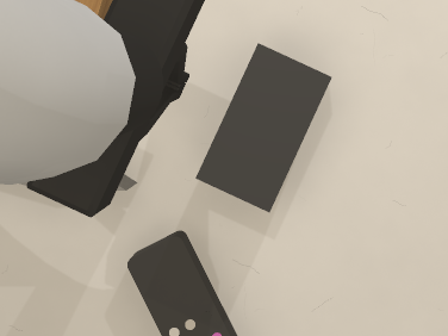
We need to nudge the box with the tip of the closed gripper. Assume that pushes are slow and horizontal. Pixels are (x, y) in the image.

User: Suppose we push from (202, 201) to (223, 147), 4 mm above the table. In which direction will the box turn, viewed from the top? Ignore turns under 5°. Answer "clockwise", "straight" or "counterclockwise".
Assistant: clockwise
